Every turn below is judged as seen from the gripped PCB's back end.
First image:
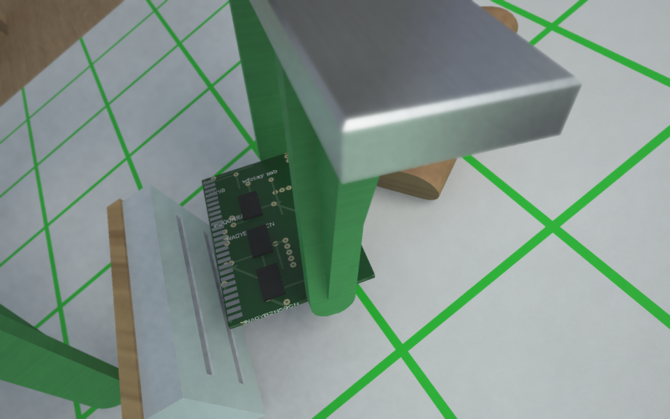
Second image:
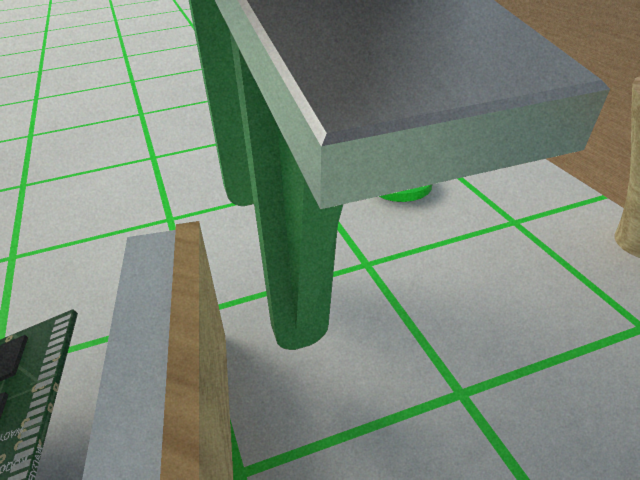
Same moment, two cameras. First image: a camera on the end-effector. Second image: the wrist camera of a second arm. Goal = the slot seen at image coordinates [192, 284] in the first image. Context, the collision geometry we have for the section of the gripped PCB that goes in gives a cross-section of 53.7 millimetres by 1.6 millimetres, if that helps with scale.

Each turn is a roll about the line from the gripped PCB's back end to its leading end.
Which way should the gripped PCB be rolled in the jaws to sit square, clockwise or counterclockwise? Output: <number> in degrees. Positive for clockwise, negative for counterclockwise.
+2
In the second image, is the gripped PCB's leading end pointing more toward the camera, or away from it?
Toward
